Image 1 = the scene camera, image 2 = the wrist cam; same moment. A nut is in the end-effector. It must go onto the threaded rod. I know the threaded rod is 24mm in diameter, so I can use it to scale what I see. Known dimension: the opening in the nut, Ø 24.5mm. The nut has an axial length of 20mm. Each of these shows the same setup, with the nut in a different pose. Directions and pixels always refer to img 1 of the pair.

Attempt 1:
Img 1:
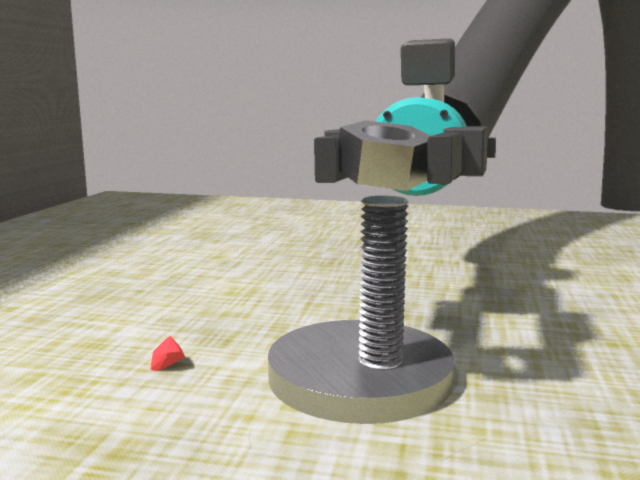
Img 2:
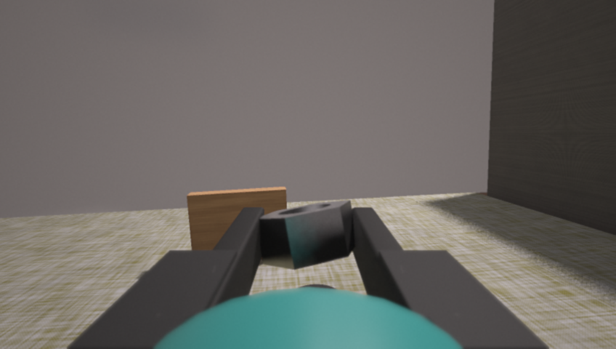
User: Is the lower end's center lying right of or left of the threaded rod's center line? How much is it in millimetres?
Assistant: 1.6 mm left

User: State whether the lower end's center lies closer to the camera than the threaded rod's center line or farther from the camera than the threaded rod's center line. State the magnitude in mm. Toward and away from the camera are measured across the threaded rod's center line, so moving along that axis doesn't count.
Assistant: 11.9 mm closer
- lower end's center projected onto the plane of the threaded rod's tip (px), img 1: (381, 203)

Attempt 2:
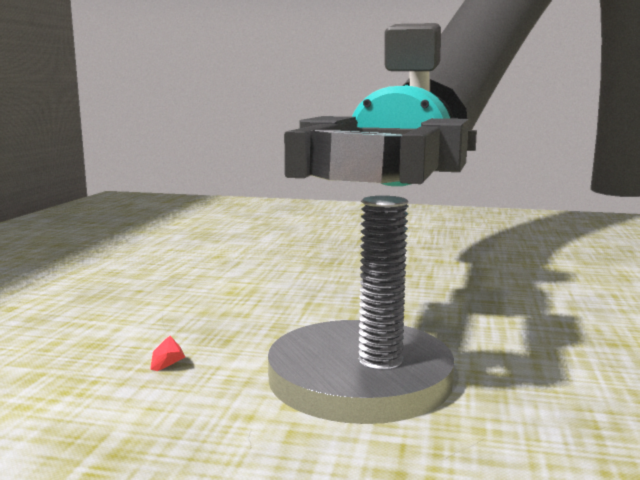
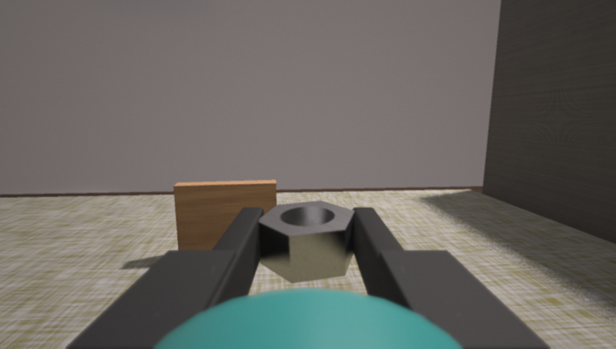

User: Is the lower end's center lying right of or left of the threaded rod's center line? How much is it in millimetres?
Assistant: 13.8 mm left

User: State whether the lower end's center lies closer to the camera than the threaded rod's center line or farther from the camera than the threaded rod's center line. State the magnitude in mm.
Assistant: 21.9 mm closer
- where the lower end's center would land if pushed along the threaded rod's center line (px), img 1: (355, 207)

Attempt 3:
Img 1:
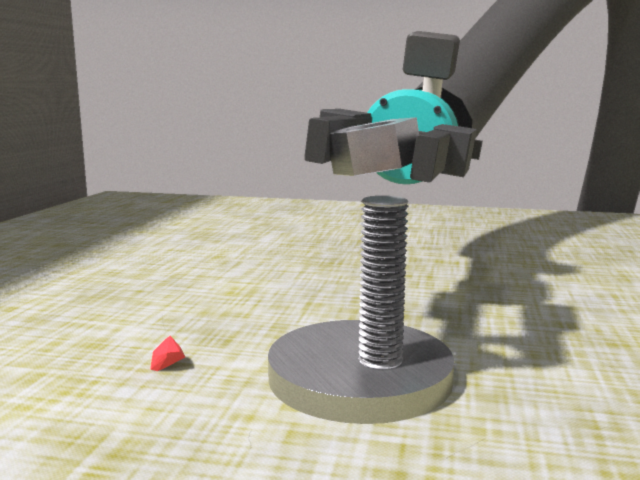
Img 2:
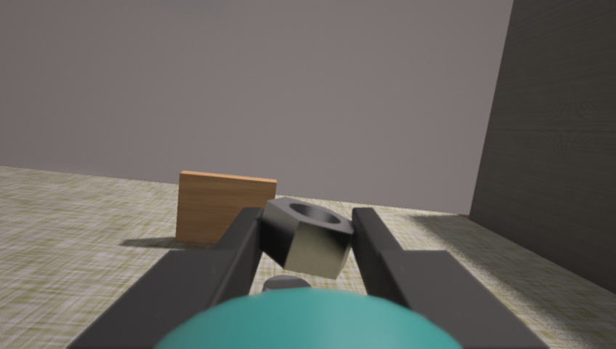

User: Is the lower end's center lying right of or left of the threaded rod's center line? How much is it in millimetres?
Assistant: 4.0 mm left

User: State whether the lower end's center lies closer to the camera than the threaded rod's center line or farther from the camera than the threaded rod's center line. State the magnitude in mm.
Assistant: 1.2 mm farther
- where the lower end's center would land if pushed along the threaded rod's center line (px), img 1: (376, 198)

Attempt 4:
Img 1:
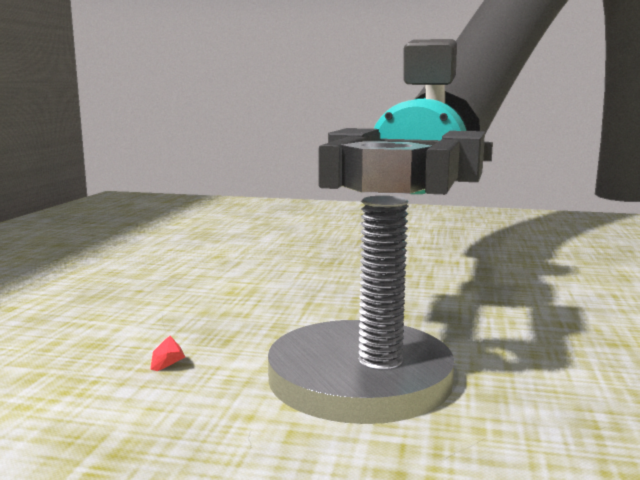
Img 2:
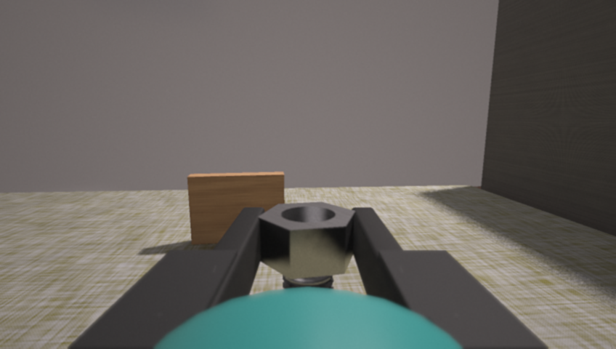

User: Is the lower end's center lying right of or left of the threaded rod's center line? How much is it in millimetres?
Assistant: 0.0 mm

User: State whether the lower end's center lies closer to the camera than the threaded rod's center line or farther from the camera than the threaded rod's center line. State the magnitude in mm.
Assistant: 0.0 mm
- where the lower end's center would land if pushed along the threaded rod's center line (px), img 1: (385, 199)

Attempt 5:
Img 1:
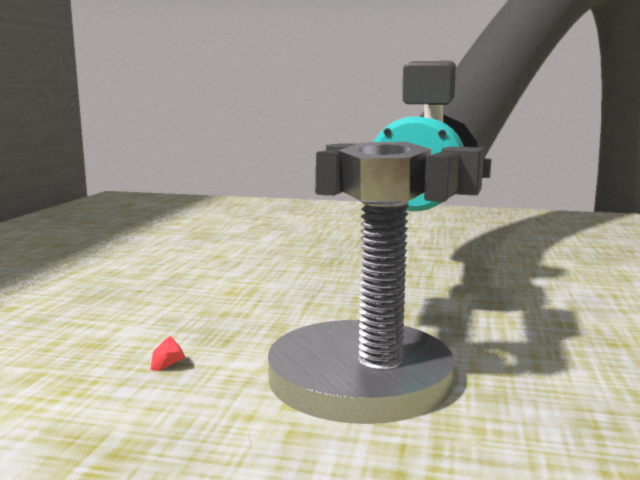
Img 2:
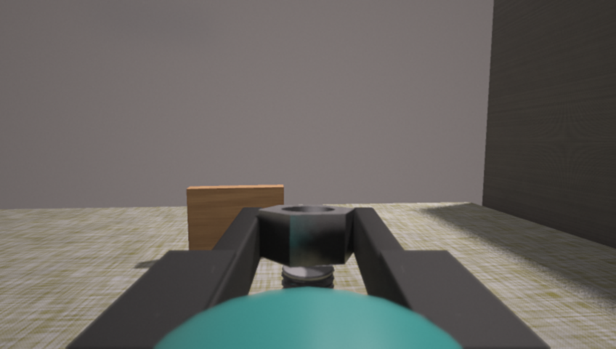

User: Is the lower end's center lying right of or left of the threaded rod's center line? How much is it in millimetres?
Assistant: 0.3 mm left

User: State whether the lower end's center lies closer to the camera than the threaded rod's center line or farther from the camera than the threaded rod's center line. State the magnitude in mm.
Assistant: 2.3 mm closer
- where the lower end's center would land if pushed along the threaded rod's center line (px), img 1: (384, 200)
